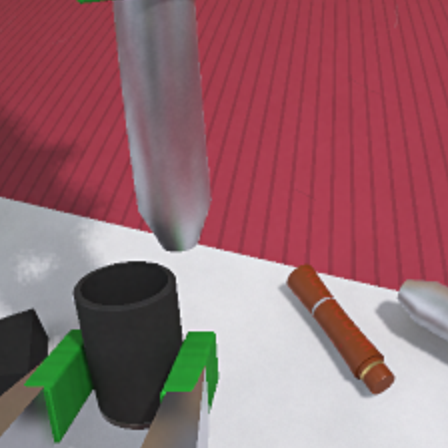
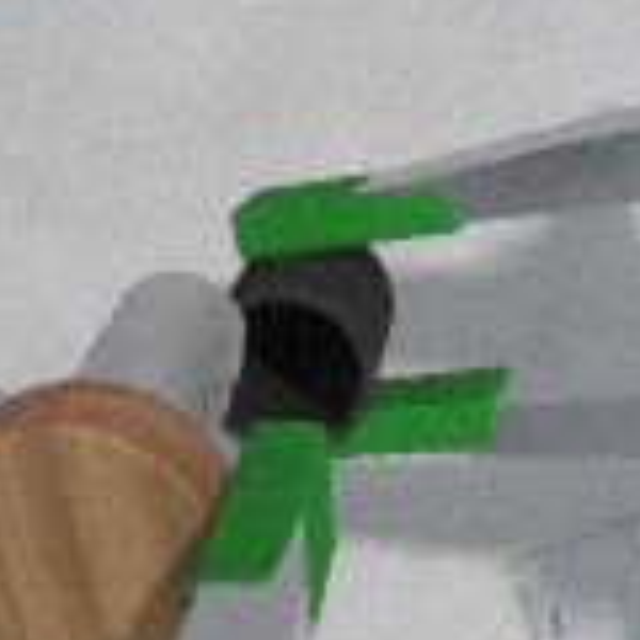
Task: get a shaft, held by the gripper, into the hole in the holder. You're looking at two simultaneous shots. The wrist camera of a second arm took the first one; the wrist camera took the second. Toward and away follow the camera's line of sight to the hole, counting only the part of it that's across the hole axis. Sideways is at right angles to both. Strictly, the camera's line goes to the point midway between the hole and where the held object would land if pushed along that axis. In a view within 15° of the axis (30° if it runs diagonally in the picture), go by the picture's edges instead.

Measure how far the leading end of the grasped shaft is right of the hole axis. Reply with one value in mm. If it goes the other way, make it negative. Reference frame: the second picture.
-14.9

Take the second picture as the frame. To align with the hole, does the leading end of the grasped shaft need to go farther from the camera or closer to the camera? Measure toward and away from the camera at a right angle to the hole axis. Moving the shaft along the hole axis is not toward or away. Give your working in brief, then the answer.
The second picture: leading end at [189, 311], hole at [284, 374]
The first picture: leading end at [179, 243], hole at [124, 283]
Let g be the gap along the axis, d the offset away from the second picture's camera, and s the offset to the right in the second picture
s ≈ -14.9 mm
In the second picture it looks -2.5 mm out along the axis: 0.37 g + 0.93 d + 0.09 s = -2.5
In the first picture it looks 7.2 mm out along the axis: 0.9 g + 0.38 d - 0.23 s = 7.2
Solving: g = 5.7 mm, d = -3.5 mm
Answer: Farther

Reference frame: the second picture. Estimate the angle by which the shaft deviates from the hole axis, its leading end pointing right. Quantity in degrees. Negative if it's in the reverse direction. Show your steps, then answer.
Leading end at [189, 311]
50 mm back along its center line: [119, 465]
If it were straight, that would be at [92, 460]
The difference has a component of 26.7 px right
At about 9.92 px/mm, that's 26.7 / 9.92 = 2.7 mm
Its back end leans asin(2.7 / 50) = 3° that way, so its leading end points left
Answer: -3

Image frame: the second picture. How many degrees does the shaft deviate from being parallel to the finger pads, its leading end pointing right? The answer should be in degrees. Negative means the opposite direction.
-3
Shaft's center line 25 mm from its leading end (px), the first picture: [167, 142]
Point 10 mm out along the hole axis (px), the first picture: [118, 243]
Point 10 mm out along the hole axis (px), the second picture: [273, 400]
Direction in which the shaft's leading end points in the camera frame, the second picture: [-0.06, -0.24, 0.97]
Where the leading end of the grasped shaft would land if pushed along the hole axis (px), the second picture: [198, 298]
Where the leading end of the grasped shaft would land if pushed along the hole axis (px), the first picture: [182, 265]
